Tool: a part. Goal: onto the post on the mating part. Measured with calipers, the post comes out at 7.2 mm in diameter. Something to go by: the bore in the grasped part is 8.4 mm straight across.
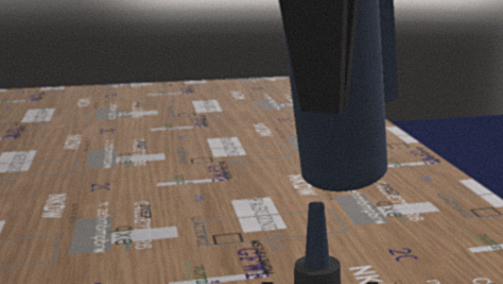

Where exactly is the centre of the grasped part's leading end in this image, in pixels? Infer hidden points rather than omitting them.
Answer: [344, 170]
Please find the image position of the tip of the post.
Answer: [316, 204]
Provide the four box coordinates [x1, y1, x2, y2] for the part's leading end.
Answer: [301, 150, 387, 193]
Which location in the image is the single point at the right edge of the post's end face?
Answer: [324, 204]
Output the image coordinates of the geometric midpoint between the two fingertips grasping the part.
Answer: [346, 87]
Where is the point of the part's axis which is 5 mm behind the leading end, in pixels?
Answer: [341, 136]
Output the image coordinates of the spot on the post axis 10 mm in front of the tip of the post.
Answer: [315, 133]
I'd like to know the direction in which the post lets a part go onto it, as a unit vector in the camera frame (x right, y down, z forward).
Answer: [0.00, 0.94, 0.35]
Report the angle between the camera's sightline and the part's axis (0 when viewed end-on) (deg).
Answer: 61
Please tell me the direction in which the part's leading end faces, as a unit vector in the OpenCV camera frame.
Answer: [0.08, 0.86, 0.50]
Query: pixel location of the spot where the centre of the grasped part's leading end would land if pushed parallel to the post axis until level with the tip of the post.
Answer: [344, 206]
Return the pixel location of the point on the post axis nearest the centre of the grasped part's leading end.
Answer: [315, 168]
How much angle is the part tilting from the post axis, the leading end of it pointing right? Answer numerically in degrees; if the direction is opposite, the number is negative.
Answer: 5
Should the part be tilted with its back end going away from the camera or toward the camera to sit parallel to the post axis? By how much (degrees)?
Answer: 9° away
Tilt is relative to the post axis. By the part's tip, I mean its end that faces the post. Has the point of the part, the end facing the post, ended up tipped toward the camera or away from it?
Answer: Away from it
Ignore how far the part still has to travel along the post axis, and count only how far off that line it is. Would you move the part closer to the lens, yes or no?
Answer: No
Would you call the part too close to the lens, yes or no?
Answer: Yes
